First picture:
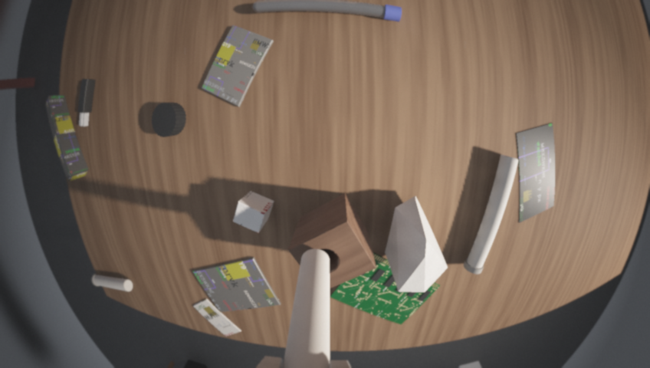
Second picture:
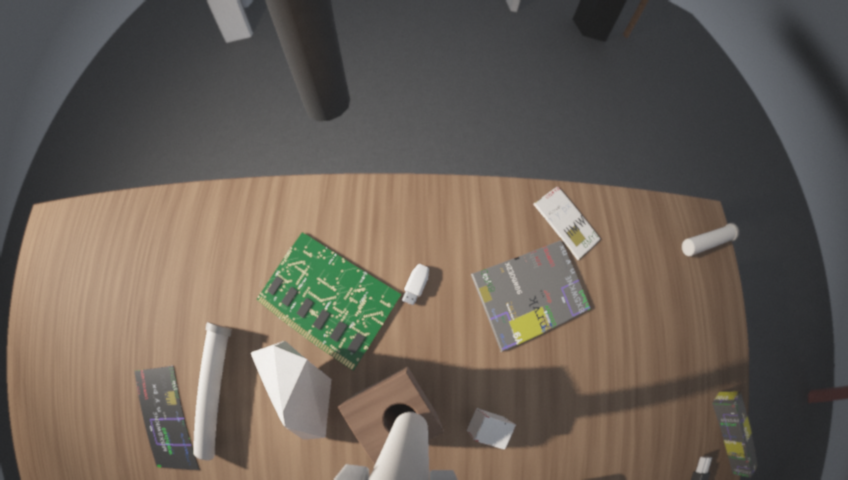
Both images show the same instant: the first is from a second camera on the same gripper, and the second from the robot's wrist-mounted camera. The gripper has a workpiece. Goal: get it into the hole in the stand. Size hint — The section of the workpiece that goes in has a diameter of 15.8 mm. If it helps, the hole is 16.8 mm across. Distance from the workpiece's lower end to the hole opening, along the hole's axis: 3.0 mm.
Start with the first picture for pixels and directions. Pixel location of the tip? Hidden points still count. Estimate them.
[315, 259]

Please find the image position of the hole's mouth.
[324, 261]

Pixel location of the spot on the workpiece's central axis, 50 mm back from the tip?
[309, 328]

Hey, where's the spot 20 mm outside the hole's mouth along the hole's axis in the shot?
[322, 282]

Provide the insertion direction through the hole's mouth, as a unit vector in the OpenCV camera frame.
[0.05, -0.27, 0.96]

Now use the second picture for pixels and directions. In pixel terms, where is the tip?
[410, 427]

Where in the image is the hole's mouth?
[400, 419]

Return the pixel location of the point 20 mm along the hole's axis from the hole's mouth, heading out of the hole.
[399, 430]

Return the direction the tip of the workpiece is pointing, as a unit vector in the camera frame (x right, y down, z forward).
[0.00, 0.36, 0.93]

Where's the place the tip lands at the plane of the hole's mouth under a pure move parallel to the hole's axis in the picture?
[410, 425]

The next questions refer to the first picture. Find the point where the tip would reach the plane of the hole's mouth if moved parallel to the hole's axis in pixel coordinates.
[315, 256]

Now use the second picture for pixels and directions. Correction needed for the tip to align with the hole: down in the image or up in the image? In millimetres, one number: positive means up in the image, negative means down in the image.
3.2

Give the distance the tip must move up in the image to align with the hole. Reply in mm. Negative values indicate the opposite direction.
3.2

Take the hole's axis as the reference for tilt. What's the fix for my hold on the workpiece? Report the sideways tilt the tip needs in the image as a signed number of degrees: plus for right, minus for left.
-2.3°

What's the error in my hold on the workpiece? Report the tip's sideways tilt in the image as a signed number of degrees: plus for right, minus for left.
2.3°

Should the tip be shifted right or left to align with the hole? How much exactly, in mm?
left, 4.9 mm

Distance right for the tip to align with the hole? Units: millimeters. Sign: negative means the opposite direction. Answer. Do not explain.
-4.9

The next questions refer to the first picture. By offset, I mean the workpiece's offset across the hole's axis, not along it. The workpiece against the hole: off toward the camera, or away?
toward the camera

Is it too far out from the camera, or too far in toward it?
Too far in toward the camera, 2.5 mm.
